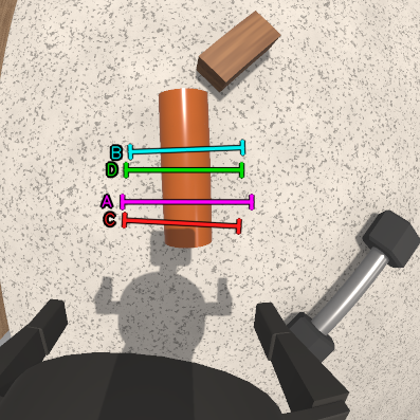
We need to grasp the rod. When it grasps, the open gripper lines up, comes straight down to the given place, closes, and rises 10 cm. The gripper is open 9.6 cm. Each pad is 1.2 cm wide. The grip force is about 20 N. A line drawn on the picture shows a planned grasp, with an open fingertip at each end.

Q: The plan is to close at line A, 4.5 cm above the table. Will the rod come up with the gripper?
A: No.
